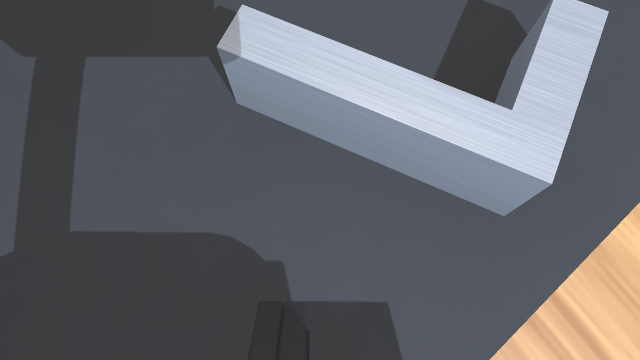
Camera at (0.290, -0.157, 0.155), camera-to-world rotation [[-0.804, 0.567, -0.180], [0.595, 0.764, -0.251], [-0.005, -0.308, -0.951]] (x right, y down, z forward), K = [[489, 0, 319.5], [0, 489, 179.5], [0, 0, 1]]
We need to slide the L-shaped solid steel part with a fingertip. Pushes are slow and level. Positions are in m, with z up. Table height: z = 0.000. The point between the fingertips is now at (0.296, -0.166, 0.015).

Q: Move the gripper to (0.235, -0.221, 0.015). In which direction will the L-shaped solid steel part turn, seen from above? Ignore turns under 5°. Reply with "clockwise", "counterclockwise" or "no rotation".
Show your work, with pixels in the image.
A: The push goes from (284, 323) to (340, 67).
In the image, it goes mostly up.
The center of mass is at (427, 107). Projected to the push's height, it's at (425, 111).
The push's line passes left of the center of mass.
Pushing up, left of the center of mass, turns it clockwise.
Answer: clockwise

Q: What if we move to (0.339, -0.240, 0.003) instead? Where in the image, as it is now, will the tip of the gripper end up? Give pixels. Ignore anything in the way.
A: (45, 214)

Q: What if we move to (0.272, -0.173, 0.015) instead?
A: (338, 251)

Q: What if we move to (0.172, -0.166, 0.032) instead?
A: (630, 55)
